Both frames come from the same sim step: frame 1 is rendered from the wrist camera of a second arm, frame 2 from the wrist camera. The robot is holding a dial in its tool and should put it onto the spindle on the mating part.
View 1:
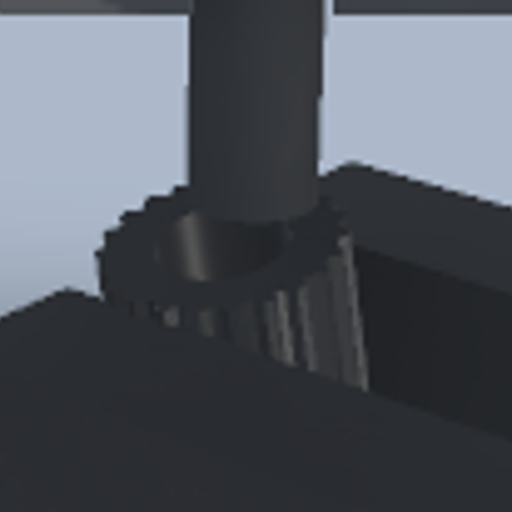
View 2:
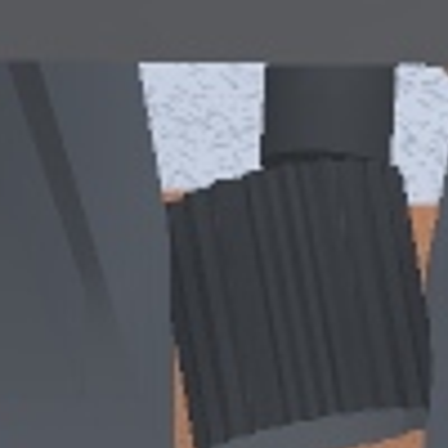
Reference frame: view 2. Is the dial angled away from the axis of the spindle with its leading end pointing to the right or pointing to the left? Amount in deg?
14 deg left

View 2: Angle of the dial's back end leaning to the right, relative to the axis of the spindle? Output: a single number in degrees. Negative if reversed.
14

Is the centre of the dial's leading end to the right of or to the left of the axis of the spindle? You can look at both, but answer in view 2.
Left

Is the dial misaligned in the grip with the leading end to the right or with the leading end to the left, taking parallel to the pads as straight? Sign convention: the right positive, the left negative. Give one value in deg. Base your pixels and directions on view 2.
-11
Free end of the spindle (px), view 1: (251, 199)
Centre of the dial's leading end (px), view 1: (221, 242)
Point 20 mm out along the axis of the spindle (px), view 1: (242, 488)
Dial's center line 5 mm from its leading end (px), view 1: (232, 309)
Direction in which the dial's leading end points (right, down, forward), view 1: [-0.12, -0.80, -0.58]
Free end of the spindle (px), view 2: (324, 169)
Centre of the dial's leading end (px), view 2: (278, 198)
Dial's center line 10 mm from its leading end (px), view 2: (306, 355)
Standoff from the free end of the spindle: 2.1 mm
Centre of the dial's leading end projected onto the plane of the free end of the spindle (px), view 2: (280, 165)
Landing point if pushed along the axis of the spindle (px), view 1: (222, 210)

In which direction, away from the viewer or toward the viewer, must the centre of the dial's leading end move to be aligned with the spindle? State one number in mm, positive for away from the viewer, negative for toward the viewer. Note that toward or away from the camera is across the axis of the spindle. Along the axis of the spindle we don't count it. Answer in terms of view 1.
2.2

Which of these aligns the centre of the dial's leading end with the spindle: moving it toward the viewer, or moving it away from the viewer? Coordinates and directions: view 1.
Away

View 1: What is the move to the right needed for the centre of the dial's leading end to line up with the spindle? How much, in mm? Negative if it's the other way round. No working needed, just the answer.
1.8

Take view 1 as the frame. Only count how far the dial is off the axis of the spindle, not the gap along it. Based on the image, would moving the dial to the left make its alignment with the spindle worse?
Yes
